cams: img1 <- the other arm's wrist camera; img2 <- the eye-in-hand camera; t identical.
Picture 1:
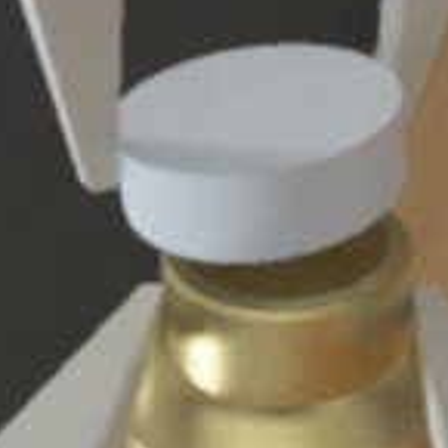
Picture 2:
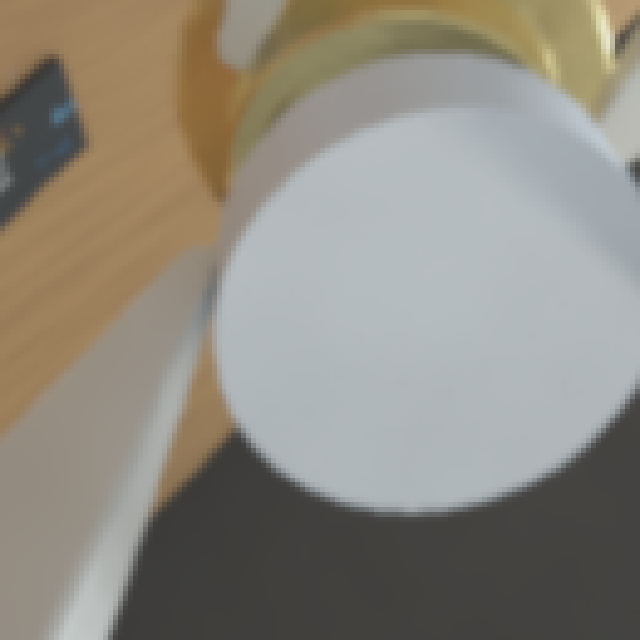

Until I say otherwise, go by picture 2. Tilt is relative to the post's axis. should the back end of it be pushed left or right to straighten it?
left
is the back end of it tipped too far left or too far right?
right
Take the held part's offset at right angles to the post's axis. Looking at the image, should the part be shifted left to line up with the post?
Yes
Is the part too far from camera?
Yes
